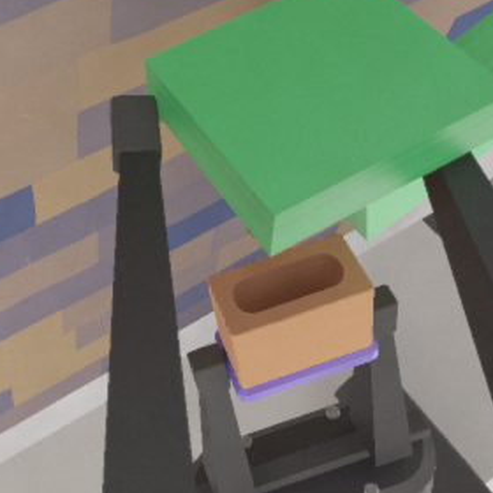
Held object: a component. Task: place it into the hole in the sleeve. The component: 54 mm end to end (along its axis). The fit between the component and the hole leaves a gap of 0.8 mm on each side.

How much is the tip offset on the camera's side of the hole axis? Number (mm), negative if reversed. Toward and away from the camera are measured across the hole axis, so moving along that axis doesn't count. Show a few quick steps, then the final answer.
Tip at (294, 234), hole at (287, 282)
Gap along the axis ≈ 17.4 mm
Pushed straight in, it lands at (298, 275)
Its miss has a component of 6.8 px farther from the camera
Scale that way ≈ 3.38 px/mm
Offset = 6.8 / 3.38 = 2.0 mm
So: -2.0
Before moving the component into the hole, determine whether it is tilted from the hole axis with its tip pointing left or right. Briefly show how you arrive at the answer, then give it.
Tip at (294, 234)
50 mm back along its center line: (316, 90)
If it were straight, that would be at (281, 79)
The difference has a component of 33.7 px right
At about 5.43 px/mm, that's 33.7 / 5.43 = 6.2 mm
Its rear end leans asin(6.2 / 50) = 7° that way, so its tip points left
So: Left
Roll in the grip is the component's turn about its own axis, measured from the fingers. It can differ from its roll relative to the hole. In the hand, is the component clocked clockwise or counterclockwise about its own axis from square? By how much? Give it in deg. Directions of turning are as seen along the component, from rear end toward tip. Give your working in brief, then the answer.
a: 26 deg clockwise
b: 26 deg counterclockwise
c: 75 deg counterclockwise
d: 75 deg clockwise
Across its tip, its midline runs from (267, 248) to (321, 220)
Square in the fingers, that would run from (262, 236) to (327, 231)
So it's rolled about 26° counterclockwise
So: b
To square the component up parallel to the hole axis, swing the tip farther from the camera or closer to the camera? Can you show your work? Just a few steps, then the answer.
Tip at (294, 234)
50 mm back along its center line: (316, 90)
If it were straight, that would be at (281, 79)
The difference has a component of 12.5 px closer to the camera
At about 3.59 px/mm, that's 12.5 / 3.59 = 3.5 mm
Its rear end leans asin(3.5 / 50) = 4° that way, so its tip points farther from the camera
So: Closer
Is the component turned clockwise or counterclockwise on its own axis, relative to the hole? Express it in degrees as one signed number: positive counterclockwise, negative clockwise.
+12
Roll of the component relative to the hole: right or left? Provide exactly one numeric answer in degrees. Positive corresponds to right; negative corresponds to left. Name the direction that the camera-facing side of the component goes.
+12
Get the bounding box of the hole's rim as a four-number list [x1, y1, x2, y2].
[232, 253, 343, 312]
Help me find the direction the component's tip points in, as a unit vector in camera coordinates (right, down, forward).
[0.12, 0.64, 0.76]
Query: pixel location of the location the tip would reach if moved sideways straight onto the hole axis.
(283, 241)
